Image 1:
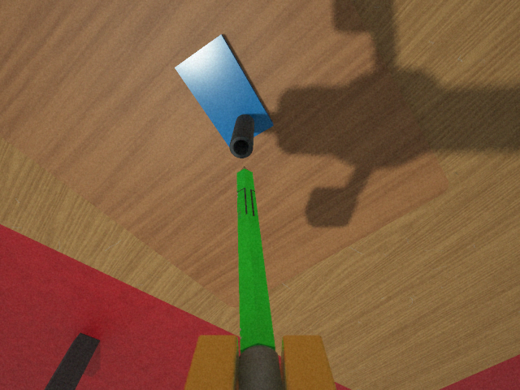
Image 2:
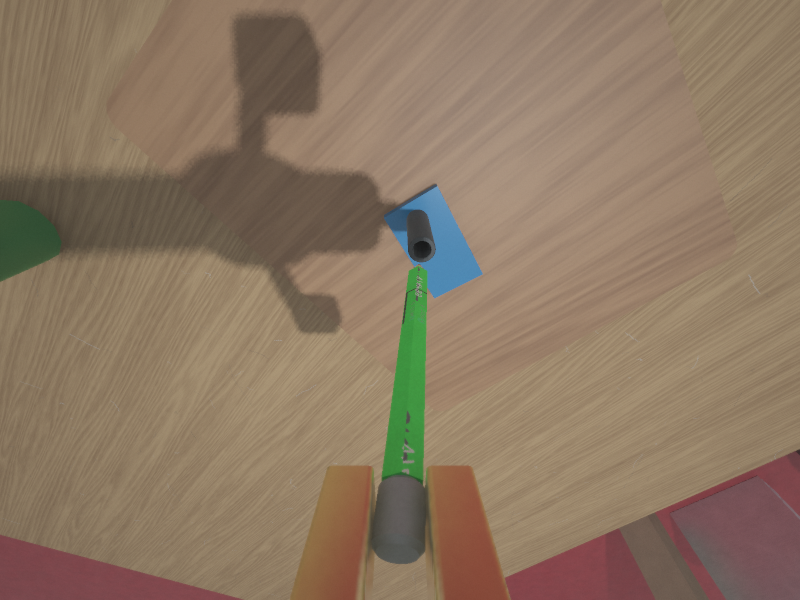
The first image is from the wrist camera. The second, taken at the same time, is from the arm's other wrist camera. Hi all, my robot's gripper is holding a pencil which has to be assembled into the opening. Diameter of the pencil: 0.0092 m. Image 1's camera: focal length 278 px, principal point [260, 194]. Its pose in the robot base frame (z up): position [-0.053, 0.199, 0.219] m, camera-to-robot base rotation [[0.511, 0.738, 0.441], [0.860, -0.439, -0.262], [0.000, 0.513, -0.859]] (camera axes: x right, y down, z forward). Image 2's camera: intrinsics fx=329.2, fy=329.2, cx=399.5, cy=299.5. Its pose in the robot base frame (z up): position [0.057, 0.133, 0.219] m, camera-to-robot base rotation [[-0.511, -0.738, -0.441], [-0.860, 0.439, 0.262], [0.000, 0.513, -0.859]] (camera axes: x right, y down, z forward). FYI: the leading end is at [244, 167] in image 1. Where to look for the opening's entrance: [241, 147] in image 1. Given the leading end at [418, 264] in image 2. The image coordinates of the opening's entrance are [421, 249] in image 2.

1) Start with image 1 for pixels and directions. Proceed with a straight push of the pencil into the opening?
No. Tilt the pencil's tail end 5° left, pivoting on its leading end. Move the pencil 3.1 mm left and 1.8 mm towards the camera. Then push it straight in.
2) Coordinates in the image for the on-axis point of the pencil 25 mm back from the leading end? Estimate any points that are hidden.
[245, 190]
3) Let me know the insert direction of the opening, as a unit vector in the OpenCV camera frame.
[0.00, -0.51, 0.86]
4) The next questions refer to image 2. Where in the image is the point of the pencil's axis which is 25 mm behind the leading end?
[416, 291]
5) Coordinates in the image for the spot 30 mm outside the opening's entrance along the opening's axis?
[425, 275]
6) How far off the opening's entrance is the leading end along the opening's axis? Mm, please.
23.3 mm
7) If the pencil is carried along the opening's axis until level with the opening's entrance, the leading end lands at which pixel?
[416, 245]
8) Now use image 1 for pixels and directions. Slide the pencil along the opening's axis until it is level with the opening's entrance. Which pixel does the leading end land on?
[245, 151]
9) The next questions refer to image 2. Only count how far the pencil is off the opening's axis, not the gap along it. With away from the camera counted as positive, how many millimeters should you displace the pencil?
2.7 mm
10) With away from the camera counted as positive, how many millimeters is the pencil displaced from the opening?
-2.7 mm
